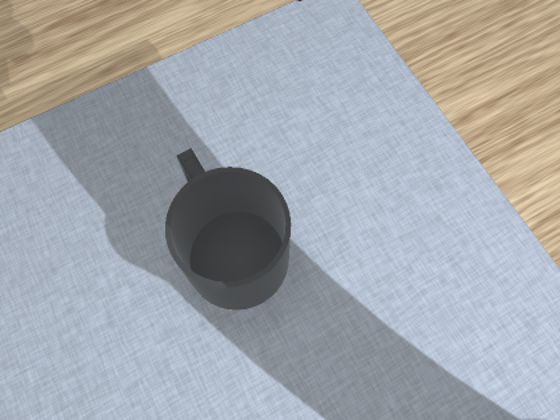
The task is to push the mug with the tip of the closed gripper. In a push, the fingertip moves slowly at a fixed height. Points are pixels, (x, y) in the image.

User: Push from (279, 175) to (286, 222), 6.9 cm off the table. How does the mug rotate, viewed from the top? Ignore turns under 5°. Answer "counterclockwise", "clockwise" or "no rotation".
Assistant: clockwise
